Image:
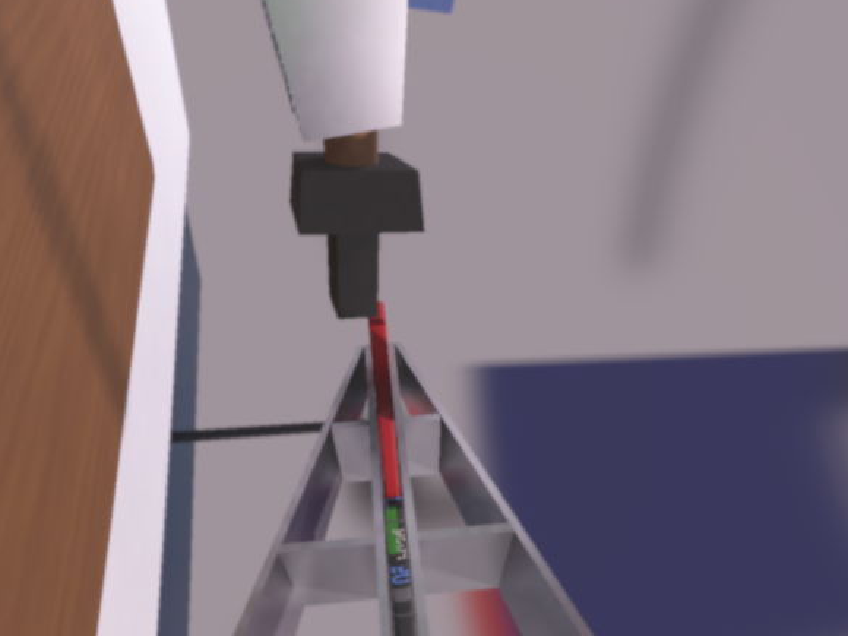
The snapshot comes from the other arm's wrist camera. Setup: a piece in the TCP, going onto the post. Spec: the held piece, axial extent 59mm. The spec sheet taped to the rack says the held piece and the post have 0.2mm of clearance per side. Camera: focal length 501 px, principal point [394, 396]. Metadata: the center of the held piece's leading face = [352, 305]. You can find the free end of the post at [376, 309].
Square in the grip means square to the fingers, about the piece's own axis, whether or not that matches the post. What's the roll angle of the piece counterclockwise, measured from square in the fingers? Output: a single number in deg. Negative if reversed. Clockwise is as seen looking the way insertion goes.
-1

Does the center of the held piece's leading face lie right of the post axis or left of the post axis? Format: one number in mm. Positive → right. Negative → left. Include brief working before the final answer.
Leading end at [352, 305], post at [376, 309]
Gap along the axis ≈ 2.2 mm
Pushed straight on, it lands at [353, 314]
Its miss has a component of 22.9 px left
Scale that way ≈ 4.59 px/mm
Offset = 22.9 / 4.59 = 5.0 mm
Final answer: -5.0

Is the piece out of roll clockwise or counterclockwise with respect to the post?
Counterclockwise

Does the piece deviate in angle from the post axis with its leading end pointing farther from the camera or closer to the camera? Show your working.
If it were straight, the piece would be seen about 62° from end-on
It's seen about 68° from end-on
Its tail end leans 68 - 62 = 6° farther from the camera, so its leading end points closer to the camera
Final answer: Closer

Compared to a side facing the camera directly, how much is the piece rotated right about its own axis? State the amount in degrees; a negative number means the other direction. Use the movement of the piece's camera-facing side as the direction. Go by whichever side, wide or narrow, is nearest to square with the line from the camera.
9
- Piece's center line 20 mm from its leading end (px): [351, 207]
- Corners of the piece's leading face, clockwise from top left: [328, 294], [365, 292], [378, 317], [337, 320]
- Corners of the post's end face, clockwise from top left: [370, 301], [380, 300], [382, 318], [371, 319]
